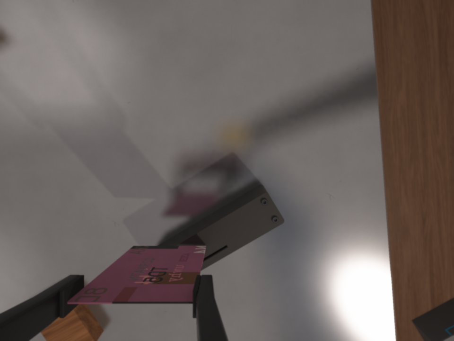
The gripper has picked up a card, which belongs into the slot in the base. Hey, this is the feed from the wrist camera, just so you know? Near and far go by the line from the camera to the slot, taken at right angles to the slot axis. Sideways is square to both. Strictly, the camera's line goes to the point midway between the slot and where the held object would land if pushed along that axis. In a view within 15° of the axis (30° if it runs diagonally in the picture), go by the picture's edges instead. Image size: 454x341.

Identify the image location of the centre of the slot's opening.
[196, 264]
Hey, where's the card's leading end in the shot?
[169, 246]
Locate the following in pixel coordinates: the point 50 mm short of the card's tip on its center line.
[152, 271]
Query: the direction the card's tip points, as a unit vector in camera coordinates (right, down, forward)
[0.00, 0.00, 1.00]
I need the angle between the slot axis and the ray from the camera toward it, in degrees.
27 degrees
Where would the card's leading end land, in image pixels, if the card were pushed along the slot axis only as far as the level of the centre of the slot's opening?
[170, 245]
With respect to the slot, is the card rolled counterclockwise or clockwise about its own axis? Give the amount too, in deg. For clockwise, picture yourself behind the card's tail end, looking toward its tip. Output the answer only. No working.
Clockwise, 32 degrees
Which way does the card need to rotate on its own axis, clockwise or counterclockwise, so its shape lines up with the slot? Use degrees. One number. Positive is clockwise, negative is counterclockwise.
-32
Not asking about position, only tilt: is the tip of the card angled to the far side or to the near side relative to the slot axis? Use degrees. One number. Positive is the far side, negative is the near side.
7
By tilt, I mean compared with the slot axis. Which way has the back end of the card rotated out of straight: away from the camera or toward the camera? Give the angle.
Toward the camera, 7°
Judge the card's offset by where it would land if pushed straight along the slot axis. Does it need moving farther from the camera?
Yes.
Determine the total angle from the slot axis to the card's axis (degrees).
7 degrees
